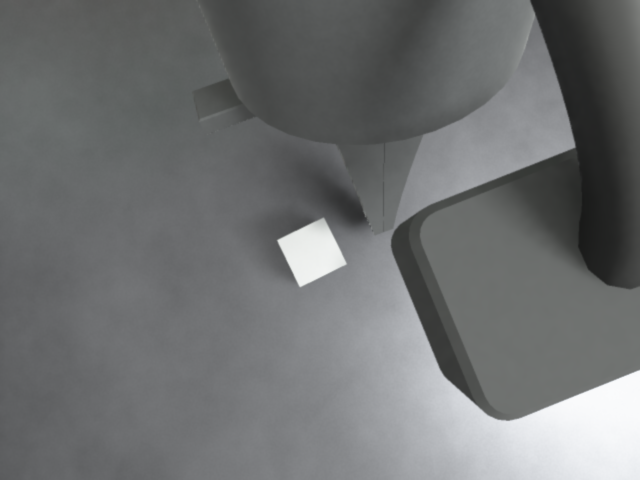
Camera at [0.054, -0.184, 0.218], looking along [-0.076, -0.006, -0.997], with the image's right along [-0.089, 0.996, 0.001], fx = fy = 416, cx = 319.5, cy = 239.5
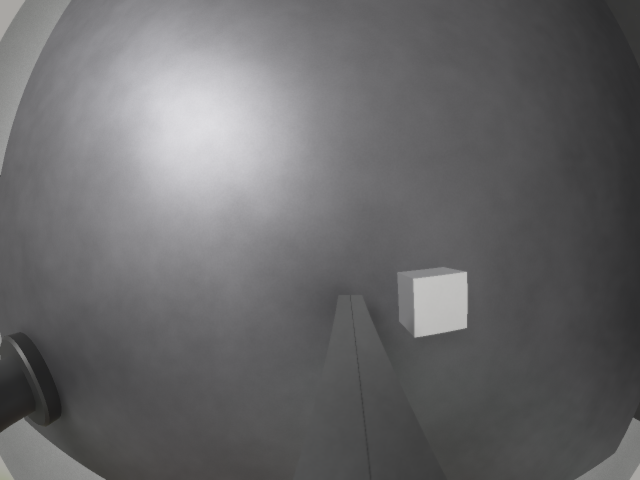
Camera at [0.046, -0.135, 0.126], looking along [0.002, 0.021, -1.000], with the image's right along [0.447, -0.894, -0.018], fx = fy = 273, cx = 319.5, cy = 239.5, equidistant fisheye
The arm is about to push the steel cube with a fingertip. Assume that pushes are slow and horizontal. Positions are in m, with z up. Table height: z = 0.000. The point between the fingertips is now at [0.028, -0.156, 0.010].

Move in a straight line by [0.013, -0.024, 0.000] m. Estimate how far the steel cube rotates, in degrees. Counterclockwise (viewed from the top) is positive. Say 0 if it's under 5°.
0

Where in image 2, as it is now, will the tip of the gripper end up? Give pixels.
[410, 299]

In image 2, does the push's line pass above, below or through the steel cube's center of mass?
Through it
